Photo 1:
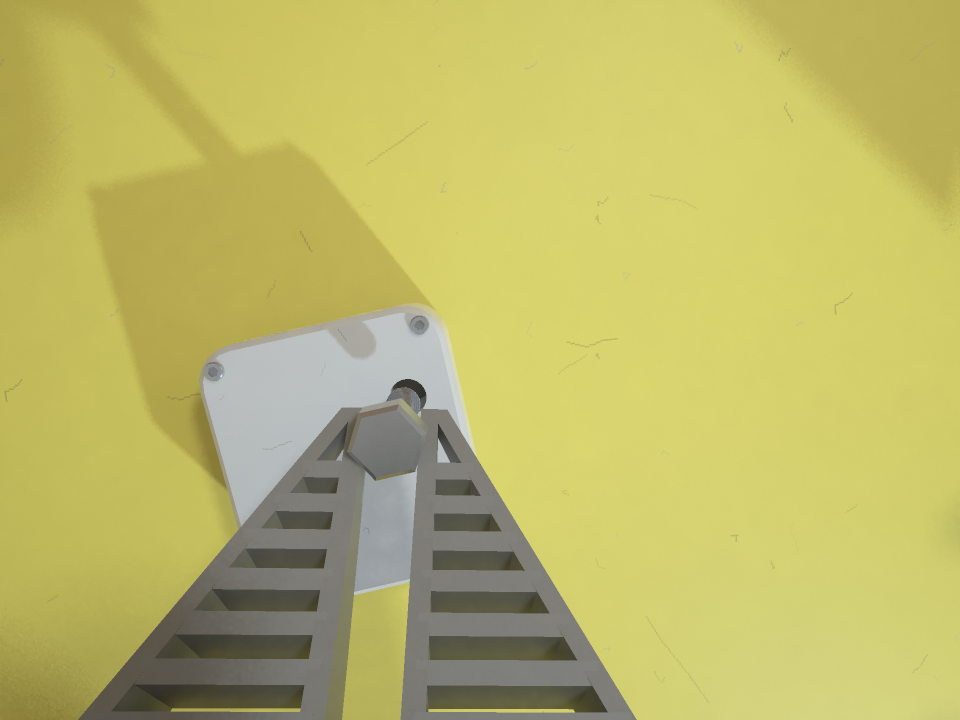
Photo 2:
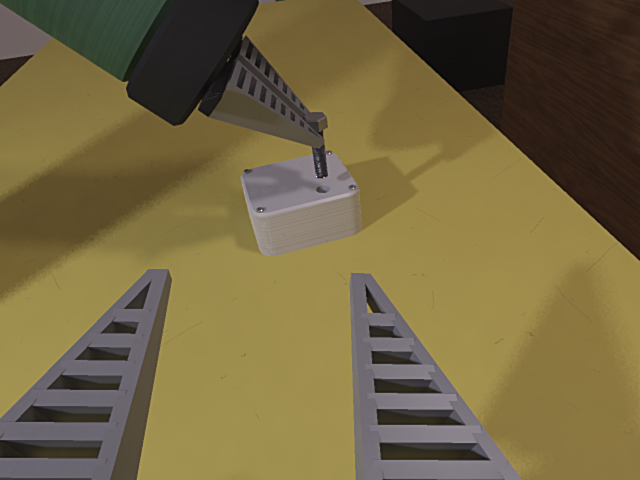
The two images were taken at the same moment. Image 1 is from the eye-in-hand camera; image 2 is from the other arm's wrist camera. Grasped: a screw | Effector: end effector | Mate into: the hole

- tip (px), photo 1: [403, 403]
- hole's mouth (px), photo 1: [407, 397]
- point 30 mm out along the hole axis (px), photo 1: [397, 422]
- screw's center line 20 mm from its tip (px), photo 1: [396, 421]
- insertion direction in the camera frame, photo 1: [-0.04, -0.11, 0.99]
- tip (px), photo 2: [321, 175]
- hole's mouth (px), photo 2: [323, 189]
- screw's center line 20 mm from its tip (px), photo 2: [318, 146]
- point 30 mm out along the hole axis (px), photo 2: [318, 146]
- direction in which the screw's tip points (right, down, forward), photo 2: [0.10, 0.79, 0.60]
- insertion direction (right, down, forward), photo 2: [0.10, 0.80, 0.60]
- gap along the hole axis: 9.5 mm
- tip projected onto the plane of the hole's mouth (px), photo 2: [323, 188]
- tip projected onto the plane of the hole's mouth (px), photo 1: [406, 396]
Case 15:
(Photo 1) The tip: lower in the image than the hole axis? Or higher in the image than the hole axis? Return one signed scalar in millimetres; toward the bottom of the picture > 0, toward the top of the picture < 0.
-0.2
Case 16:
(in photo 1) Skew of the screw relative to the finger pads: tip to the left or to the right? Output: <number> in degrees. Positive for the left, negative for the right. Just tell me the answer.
0
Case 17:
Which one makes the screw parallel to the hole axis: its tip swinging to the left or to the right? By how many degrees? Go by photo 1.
0°
